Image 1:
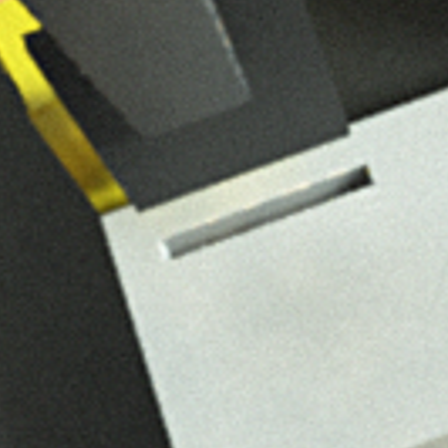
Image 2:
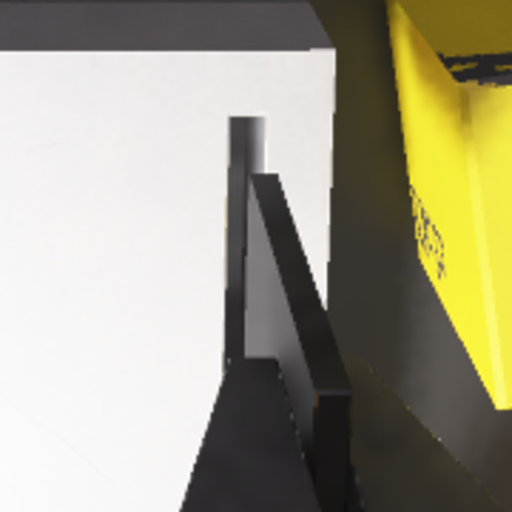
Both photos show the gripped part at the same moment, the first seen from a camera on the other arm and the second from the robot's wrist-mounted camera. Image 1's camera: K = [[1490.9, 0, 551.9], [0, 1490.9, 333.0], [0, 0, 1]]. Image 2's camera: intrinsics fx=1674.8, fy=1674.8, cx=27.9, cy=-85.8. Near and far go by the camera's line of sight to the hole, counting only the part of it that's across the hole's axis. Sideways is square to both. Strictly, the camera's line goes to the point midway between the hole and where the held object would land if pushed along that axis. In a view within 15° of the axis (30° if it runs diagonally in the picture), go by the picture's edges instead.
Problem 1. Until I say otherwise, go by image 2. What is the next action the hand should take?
It's lined up and straight, so push it straight in.
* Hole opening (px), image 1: (267, 211)
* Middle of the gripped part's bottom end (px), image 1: (243, 167)
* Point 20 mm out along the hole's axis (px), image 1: (222, 123)
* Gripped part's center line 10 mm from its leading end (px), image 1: (219, 120)
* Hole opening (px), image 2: (244, 259)
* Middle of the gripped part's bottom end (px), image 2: (258, 322)
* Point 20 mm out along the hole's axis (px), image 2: (277, 382)
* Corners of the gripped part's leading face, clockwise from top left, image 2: (248, 171), (277, 171), (268, 466), (240, 465)
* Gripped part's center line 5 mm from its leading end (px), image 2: (266, 354)
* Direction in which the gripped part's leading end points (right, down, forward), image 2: [0.01, -0.23, 0.97]
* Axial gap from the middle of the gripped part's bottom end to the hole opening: 11 mm
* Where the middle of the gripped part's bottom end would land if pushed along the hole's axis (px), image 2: (241, 258)
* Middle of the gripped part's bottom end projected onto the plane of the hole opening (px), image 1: (266, 213)

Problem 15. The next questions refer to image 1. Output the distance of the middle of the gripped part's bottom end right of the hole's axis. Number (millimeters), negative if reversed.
0

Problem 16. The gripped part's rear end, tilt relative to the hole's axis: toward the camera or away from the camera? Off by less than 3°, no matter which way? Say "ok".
ok
